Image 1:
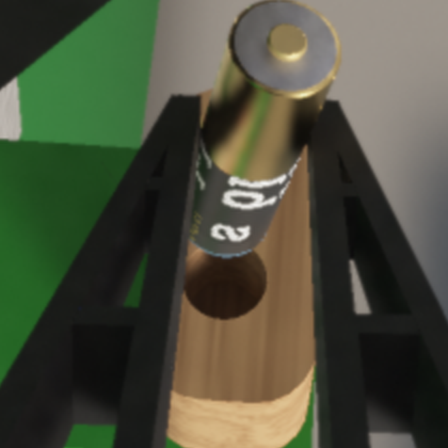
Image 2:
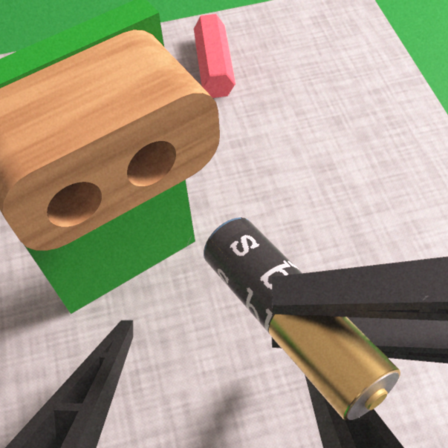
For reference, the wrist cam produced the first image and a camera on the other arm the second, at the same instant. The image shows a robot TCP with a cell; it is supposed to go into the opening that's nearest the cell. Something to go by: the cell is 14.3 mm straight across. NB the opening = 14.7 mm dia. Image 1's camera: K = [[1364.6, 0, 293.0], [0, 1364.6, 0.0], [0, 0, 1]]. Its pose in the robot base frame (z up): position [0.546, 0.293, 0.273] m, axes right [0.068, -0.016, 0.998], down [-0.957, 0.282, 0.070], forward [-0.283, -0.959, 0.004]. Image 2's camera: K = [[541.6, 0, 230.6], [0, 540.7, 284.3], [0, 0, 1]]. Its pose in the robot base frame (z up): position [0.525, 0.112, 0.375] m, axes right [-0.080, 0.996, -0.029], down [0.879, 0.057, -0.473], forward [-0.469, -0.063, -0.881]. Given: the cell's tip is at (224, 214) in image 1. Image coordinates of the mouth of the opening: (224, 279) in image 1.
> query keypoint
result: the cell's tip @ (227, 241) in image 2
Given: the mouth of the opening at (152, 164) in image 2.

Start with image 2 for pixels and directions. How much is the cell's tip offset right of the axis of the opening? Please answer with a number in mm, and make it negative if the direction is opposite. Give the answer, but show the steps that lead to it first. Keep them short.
Leading end at (227, 241), opening at (152, 164)
Gap along the axis ≈ 31.4 mm
Pushed straight in, it lands at (160, 159)
Its miss has a component of 9.6 px right
Scale that way ≈ 3.81 px/mm
Offset = 9.6 / 3.81 = 2.5 mm
Answer: 2.5
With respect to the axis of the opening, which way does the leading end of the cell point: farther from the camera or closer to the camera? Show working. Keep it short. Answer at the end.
If it were straight, the cell would be seen about 62° from end-on
It's seen about 54° from end-on
Its rear end leans 62 - 54 = 8° closer to the camera, so its leading end points farther from the camera
Answer: farther
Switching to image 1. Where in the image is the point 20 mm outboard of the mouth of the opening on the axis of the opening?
(224, 229)
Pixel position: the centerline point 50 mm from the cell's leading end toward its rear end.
(286, 45)
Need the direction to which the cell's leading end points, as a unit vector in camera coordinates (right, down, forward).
[-0.19, 0.54, 0.82]
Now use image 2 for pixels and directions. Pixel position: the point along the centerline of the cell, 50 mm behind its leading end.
(373, 396)
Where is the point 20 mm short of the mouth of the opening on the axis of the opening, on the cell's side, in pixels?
(193, 215)
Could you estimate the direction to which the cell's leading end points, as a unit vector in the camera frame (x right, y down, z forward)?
[-0.56, -0.64, 0.53]
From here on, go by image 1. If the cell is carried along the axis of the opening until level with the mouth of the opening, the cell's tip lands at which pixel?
(224, 293)
